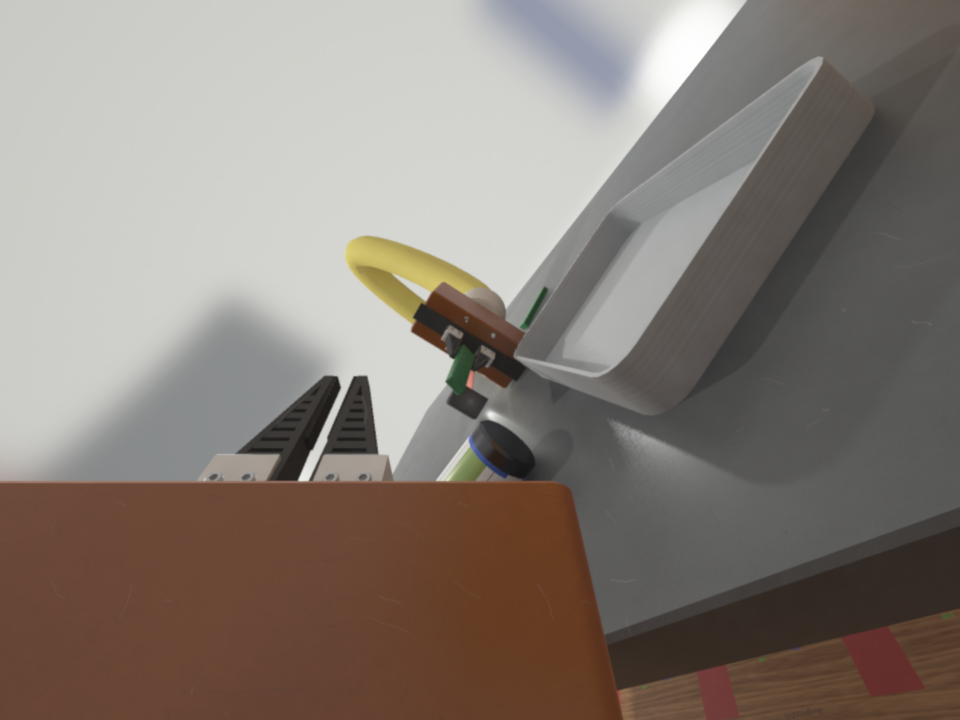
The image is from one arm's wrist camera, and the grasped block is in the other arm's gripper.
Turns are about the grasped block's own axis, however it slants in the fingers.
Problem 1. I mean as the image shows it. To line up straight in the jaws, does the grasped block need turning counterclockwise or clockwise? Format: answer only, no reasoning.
counterclockwise

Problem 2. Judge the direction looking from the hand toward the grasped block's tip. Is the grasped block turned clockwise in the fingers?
no

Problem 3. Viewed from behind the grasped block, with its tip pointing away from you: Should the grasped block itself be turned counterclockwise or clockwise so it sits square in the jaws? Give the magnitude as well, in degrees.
clockwise, 17 deg

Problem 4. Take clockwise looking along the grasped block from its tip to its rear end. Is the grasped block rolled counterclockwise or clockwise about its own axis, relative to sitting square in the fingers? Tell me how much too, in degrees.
clockwise, 17 deg

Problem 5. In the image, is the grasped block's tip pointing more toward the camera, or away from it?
toward
